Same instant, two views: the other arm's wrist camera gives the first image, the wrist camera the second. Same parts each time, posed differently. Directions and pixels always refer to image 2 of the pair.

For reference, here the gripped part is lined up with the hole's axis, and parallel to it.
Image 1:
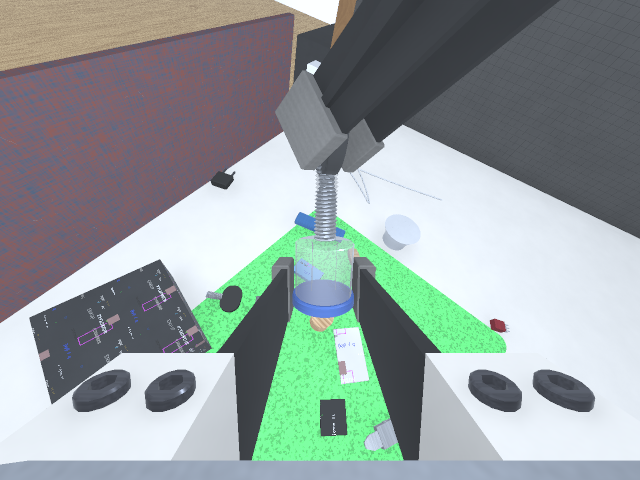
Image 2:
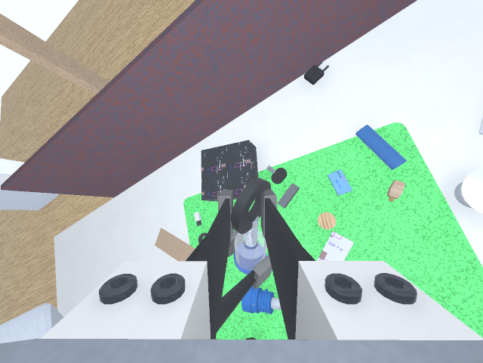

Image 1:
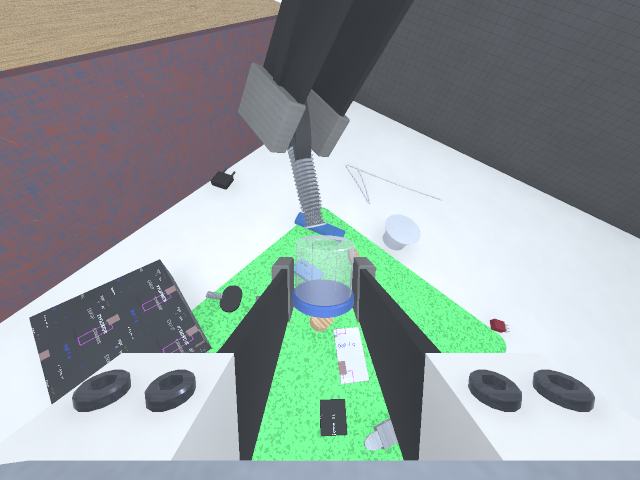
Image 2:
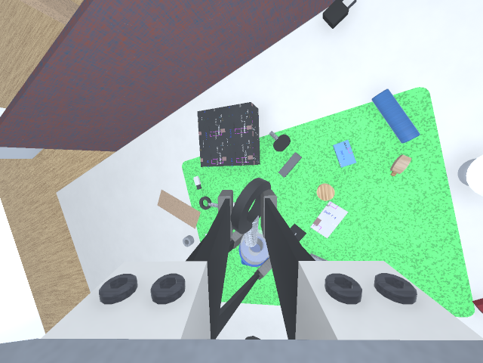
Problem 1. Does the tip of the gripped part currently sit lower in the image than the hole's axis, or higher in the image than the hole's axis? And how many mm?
1.3 mm higher
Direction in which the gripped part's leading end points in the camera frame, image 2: [0.02, 0.72, 0.70]

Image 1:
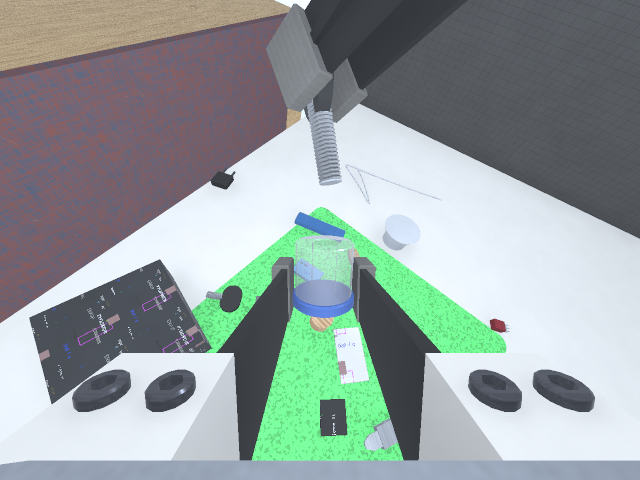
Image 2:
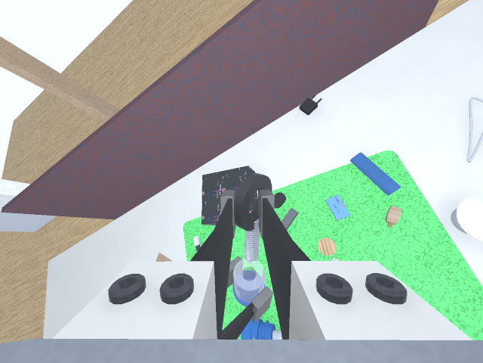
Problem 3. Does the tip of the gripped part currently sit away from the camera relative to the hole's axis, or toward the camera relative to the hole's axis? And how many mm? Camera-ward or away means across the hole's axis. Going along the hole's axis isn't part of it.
1.1 mm toward
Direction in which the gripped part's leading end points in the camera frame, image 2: [-0.02, 0.93, 0.38]

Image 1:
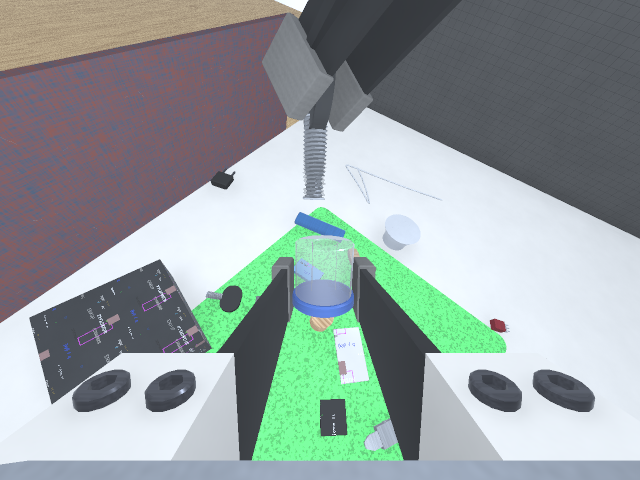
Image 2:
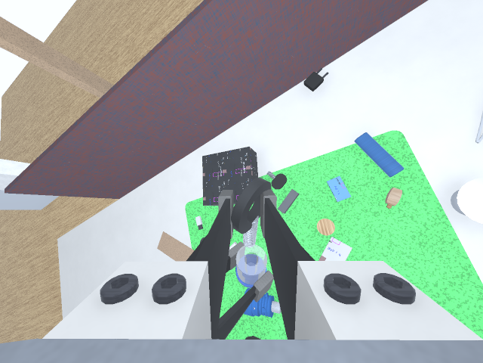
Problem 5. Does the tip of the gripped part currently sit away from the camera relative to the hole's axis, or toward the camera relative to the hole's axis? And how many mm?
5.2 mm away
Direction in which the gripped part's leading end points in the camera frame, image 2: [-0.01, 0.73, 0.69]

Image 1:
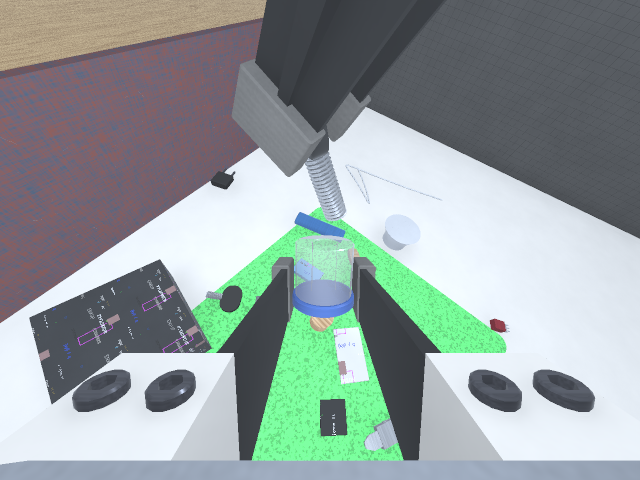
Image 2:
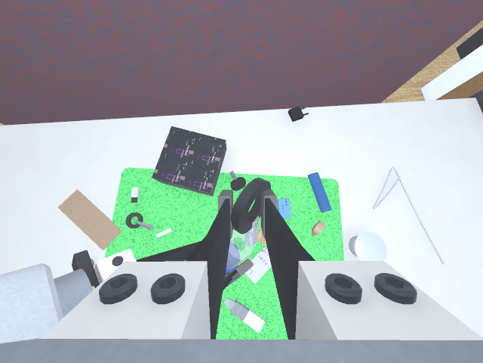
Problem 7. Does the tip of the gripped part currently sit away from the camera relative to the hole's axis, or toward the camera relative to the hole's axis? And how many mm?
0.0 mm
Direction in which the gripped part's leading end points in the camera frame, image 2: [0.02, 0.72, 0.70]

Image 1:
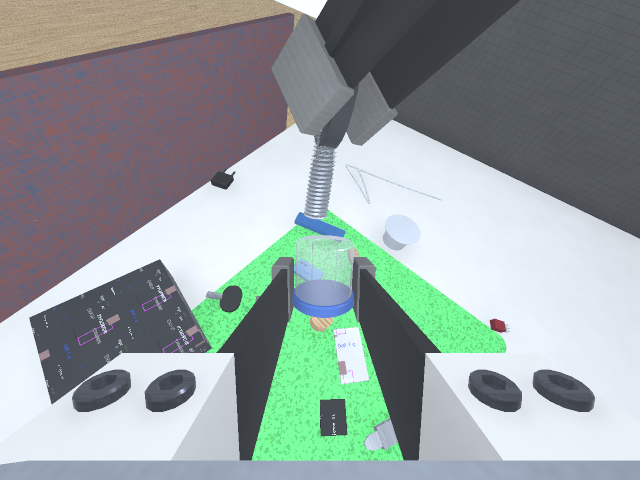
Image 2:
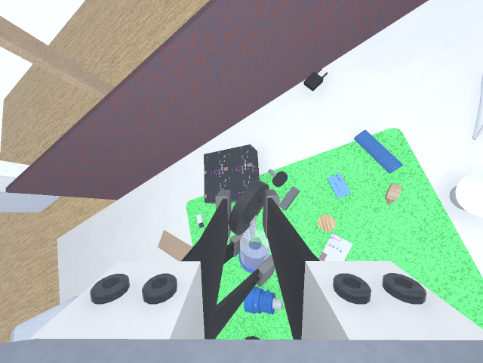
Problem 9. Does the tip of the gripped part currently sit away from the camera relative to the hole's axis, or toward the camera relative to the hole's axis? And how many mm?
1.0 mm away
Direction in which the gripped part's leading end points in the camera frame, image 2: [0.03, 0.59, 0.80]
